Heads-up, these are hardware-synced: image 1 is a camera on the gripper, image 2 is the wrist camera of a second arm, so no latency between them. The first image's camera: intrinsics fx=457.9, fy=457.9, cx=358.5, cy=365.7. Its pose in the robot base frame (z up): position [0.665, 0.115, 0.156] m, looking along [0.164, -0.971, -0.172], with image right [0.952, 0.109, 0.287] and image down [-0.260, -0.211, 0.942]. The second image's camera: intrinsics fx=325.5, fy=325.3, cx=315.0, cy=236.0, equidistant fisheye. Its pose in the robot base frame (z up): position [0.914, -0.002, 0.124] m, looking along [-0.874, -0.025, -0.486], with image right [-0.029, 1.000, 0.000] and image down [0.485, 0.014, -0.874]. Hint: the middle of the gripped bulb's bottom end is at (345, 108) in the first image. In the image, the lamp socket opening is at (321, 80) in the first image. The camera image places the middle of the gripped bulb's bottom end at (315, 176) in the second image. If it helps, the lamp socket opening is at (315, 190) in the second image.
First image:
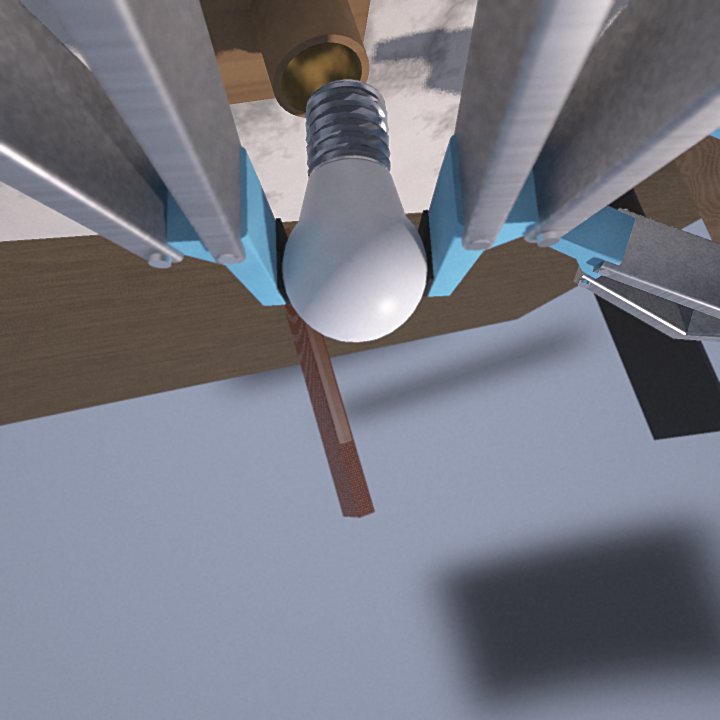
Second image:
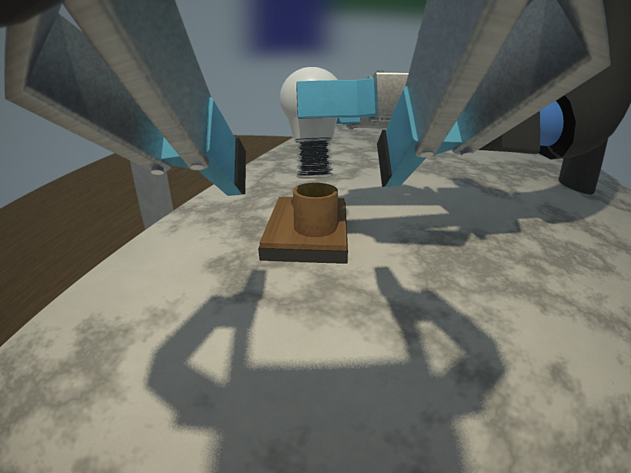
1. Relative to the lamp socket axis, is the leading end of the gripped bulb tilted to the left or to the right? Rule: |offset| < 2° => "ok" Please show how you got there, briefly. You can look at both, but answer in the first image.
Leading end at (345, 108)
50 mm back along its center line: (354, 259)
If it were straight, that would be at (393, 252)
The difference has a component of 39.9 px to the left
At about 3.41 px/mm, that's 39.9 / 3.41 = 11.7 mm
Its rear end leans asin(11.7 / 50) = 14° that way, so its leading end points to the right
Final answer: Right
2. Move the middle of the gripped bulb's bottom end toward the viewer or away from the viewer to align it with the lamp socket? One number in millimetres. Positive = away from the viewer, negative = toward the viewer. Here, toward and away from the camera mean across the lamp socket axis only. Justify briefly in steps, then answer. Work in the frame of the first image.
The first image: leading end at (345, 108), lamp socket at (321, 80)
The second image: leading end at (315, 176), lamp socket at (315, 190)
Let g be the gap along the axis, d the offset away from the first image's camera, and s the offset to the right in the first image
s ≈ 4.4 mm
In the first image it looks 9.4 mm out along the axis: 0.75 g + 0.66 d - 0.01 s = 9.4
In the second image it looks -0.3 mm across the axis (right is positive): -0.96 d + 0.27 s = -0.3
Solving: g = 11.2 mm, d = 1.6 mm
Final answer: -1.6
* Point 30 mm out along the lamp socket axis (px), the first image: (348, 162)
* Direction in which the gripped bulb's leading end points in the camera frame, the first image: [-0.05, -0.99, 0.16]
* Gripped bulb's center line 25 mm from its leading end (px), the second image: (313, 139)
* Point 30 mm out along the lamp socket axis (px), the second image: (315, 148)
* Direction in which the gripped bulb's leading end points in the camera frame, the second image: [0.04, 0.96, 0.27]
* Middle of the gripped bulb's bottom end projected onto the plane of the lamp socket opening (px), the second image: (315, 192)
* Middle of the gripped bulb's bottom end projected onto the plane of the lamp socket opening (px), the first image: (335, 78)
